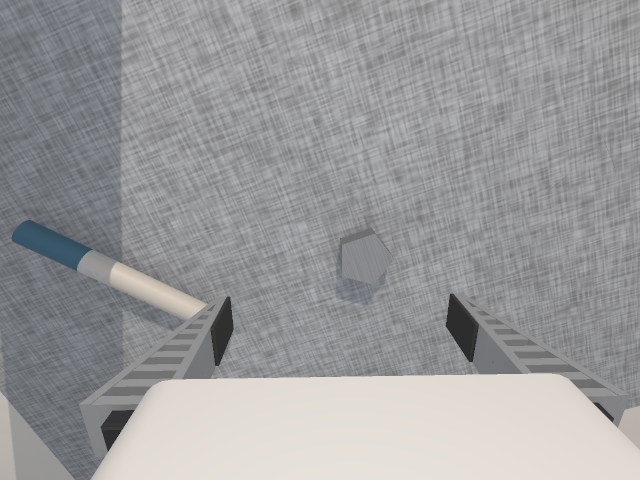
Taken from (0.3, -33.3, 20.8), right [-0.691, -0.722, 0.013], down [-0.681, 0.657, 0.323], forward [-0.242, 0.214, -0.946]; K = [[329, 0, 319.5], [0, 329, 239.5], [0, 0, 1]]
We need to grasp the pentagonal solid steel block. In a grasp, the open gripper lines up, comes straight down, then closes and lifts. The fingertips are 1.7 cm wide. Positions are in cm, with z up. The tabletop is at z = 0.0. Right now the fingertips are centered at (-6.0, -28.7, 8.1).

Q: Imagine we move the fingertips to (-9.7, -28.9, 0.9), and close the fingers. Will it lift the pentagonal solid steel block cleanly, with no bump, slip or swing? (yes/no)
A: no

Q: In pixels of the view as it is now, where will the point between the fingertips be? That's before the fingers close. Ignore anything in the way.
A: (371, 288)

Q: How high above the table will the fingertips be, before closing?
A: 0.9 cm

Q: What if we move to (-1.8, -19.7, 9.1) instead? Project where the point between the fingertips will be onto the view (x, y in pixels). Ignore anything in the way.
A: (126, 389)

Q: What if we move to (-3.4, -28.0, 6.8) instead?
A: (289, 271)

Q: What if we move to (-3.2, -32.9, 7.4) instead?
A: (367, 198)
